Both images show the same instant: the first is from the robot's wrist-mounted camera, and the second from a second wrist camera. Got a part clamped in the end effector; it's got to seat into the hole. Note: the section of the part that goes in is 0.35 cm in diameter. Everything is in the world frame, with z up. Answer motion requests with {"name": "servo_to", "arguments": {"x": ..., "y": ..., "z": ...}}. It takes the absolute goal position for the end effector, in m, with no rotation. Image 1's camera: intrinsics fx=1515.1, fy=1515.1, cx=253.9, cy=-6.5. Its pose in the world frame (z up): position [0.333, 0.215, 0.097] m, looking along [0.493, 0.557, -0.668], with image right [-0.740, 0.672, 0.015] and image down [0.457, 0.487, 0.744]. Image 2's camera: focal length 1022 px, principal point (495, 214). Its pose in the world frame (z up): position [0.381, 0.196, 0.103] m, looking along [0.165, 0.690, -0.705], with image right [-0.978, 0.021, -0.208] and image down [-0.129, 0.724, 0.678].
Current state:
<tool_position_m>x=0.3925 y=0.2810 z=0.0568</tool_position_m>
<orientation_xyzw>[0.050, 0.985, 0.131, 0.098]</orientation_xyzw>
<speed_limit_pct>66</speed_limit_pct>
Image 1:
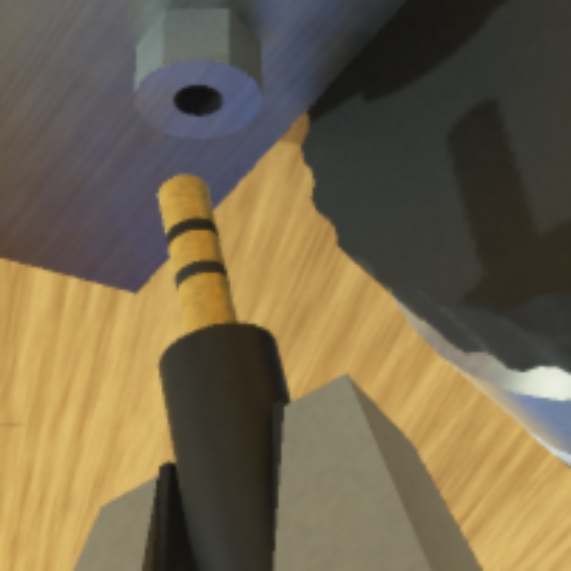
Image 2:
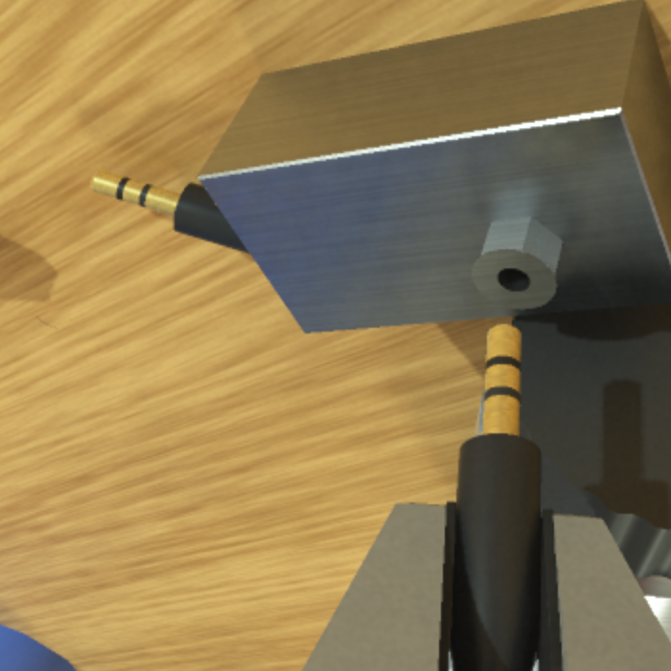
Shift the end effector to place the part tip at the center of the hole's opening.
{"name": "servo_to", "arguments": {"x": 0.3934, "y": 0.2835, "z": 0.0473}}

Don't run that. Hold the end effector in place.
{"name": "servo_to", "arguments": {"x": 0.3925, "y": 0.2810, "z": 0.0568}}

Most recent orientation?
[0.050, 0.985, 0.131, 0.098]
